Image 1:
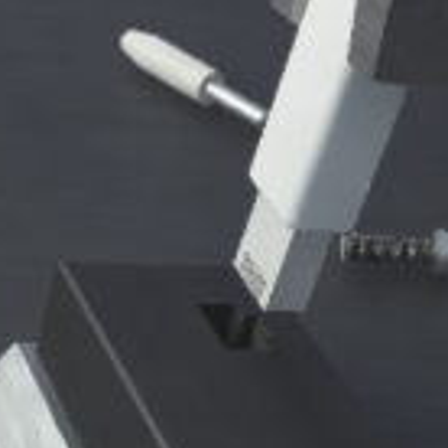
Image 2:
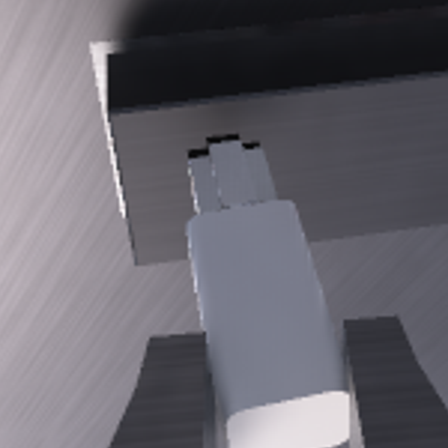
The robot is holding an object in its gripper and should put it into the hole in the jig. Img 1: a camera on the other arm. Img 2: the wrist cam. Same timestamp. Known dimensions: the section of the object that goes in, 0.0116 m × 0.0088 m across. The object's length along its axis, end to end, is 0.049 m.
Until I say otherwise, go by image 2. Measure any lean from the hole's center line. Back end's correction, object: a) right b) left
b
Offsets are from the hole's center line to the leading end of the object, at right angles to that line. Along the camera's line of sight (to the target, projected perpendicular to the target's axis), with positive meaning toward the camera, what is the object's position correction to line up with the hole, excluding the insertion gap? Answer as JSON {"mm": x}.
{"mm": -4.2}
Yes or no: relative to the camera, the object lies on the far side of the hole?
No
